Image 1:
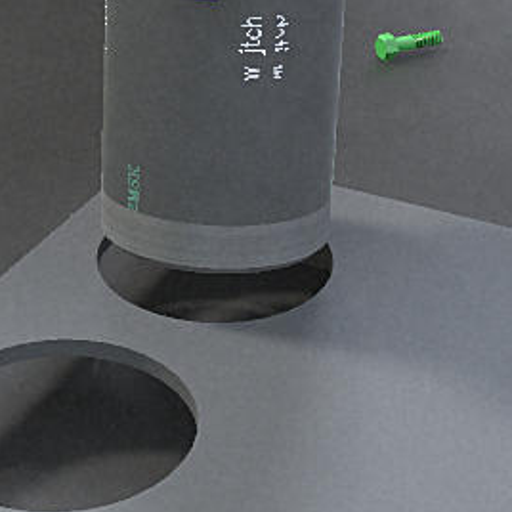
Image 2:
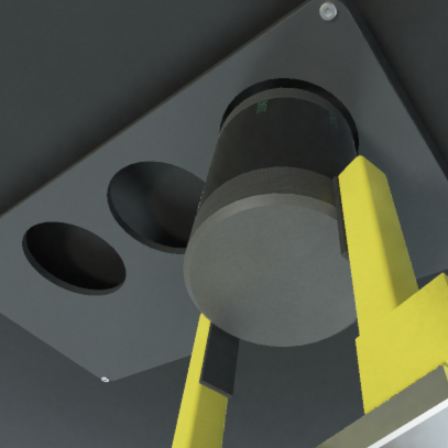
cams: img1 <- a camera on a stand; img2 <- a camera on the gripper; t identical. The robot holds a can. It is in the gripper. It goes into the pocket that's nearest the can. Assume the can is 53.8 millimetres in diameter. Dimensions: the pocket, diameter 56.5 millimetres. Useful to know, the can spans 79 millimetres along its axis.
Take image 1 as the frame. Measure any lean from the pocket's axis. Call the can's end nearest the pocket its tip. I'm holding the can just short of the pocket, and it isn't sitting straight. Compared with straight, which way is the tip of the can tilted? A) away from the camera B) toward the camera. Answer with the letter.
B
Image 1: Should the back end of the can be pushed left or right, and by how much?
Left, 1.6°
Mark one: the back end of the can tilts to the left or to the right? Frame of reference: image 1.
right
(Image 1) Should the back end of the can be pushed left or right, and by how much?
Left, 1.6°
